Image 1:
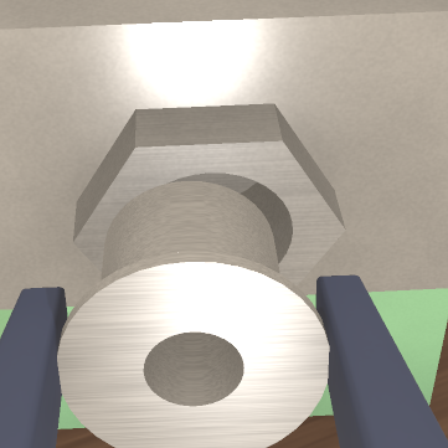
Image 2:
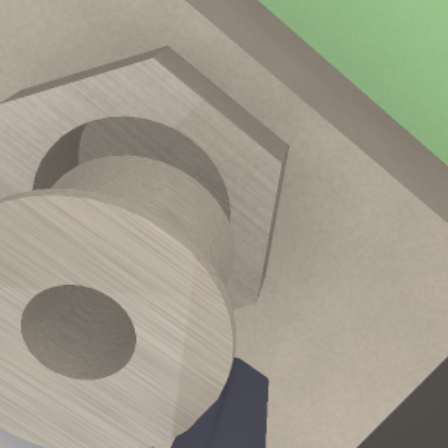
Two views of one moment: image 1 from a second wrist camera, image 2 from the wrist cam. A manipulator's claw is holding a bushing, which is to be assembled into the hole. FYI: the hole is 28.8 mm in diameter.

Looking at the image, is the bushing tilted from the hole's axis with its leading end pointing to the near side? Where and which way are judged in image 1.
no
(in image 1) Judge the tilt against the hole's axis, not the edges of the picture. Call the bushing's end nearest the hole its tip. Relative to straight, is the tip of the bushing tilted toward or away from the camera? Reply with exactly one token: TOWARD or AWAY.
AWAY
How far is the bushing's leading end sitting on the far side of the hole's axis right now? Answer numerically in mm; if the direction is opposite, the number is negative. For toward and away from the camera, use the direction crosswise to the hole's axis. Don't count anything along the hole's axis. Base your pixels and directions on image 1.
-2
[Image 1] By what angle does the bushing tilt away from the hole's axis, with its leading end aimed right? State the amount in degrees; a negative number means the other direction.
1
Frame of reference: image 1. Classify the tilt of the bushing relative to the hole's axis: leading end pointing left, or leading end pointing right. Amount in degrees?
1 degree right
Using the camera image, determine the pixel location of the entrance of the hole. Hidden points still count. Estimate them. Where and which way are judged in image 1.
(209, 236)
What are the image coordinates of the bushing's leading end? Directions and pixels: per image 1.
(189, 251)
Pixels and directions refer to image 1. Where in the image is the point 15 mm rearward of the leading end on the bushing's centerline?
(191, 317)
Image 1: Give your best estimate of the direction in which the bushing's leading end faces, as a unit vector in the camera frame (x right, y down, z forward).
[-0.02, -0.42, 0.91]
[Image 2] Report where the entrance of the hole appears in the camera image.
(132, 208)
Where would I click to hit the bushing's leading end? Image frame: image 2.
(137, 244)
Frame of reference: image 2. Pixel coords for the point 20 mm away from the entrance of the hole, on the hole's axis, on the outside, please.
(95, 257)
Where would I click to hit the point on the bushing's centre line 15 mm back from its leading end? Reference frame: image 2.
(104, 293)
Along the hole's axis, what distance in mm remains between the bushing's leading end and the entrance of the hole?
5 mm
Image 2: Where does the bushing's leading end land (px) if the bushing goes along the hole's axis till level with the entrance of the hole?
(145, 232)
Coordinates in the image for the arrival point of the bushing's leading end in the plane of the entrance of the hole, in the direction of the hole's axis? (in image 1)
(188, 230)
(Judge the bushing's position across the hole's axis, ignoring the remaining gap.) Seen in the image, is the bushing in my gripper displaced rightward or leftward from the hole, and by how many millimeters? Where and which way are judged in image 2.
Rightward, 1 mm
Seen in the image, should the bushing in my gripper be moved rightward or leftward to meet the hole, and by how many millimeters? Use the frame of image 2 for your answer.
Leftward, 1 mm
